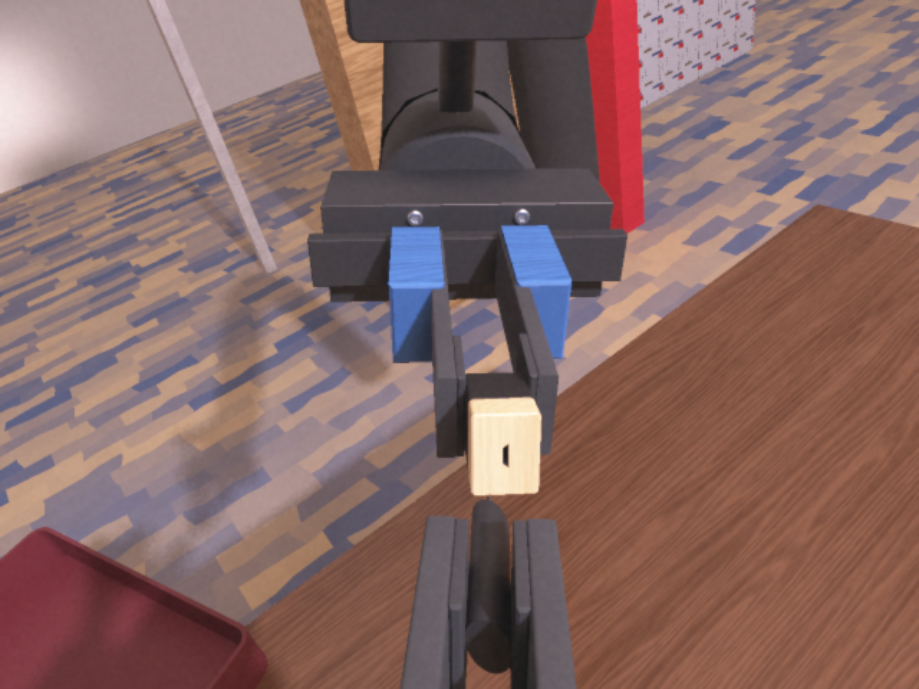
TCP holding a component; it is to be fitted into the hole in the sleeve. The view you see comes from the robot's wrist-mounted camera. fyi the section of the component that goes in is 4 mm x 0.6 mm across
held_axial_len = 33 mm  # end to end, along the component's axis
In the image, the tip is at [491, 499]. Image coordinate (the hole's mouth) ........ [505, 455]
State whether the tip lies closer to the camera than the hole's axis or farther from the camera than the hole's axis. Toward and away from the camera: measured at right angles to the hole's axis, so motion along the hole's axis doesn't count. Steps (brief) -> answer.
Tip at [491, 499], hole at [505, 455]
Gap along the axis ≈ 10.3 mm
Pushed straight in, it lands at [485, 472]
Its miss has a component of 11.3 px farther from the camera
Scale that way ≈ 4.58 px/mm
Offset = 11.3 / 4.58 = 2.5 mm
Answer: farther
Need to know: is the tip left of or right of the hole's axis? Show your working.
Tip at [491, 499], hole at [505, 455]
Gap along the axis ≈ 10.3 mm
Pushed straight in, it lands at [485, 472]
Its miss has a component of 23.6 px left
Scale that way ≈ 5.11 px/mm
Offset = 23.6 / 5.11 = 4.6 mm
Answer: left
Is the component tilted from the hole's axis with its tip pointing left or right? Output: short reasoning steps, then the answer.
Tip at [491, 499]
30 mm back along its center line: [489, 631]
If it were straight, that would be at [514, 611]
The difference has a component of 29.4 px left
At about 7.17 px/mm, that's 29.4 / 7.17 = 4.1 mm
Its back end leans asin(4.1 / 30) = 8° that way, so its tip points right
Answer: right
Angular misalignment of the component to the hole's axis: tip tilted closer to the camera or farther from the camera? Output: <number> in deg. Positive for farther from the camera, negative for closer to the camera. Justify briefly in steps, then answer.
If it were straight, the component would be seen about 31° from end-on
It's seen about 37° from end-on
Its back end leans 37 - 31 = 6° farther from the camera, so its tip points closer to the camera
Answer: -6
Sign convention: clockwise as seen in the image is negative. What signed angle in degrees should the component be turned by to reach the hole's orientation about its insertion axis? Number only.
-19
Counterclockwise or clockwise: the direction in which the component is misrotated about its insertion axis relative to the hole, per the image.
counterclockwise
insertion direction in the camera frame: [-0.06, -0.30, 0.95]
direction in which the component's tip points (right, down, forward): [0.05, -0.40, 0.91]
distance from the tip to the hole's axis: 5.2 mm
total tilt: 9°
